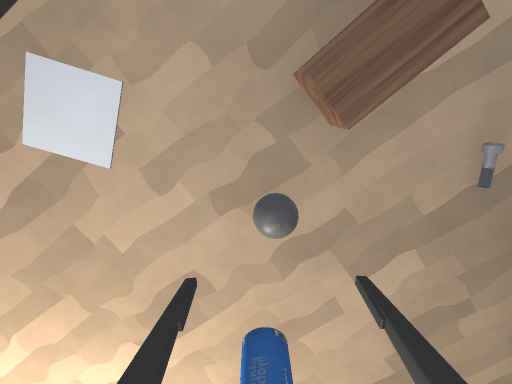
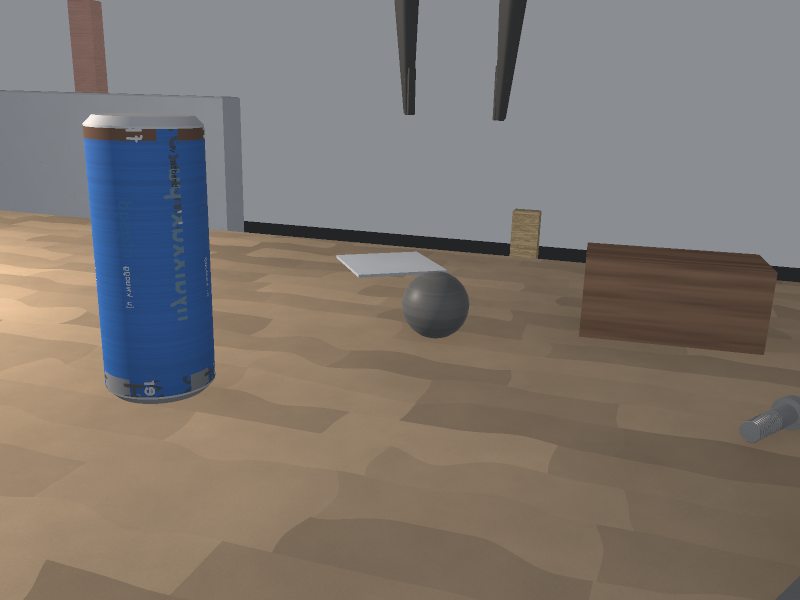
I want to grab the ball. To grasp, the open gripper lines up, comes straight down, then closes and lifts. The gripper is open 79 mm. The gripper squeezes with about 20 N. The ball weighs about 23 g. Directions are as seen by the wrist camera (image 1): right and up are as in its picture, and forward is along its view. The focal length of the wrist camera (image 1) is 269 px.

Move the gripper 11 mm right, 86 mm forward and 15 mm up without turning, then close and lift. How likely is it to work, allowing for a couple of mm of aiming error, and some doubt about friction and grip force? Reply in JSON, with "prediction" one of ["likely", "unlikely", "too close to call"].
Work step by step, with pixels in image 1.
Open fingertips: [233, 227] and [329, 226]
Their height above the table: 47 mm
Way in: clear.
Between the pads: nothing. They close 5 mm short of it.
Answer: {"prediction": "unlikely"}

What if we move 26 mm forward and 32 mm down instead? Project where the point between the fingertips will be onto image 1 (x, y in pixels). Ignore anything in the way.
[272, 320]

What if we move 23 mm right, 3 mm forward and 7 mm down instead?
[320, 291]

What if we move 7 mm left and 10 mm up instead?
[262, 259]

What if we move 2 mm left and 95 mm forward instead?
[265, 244]
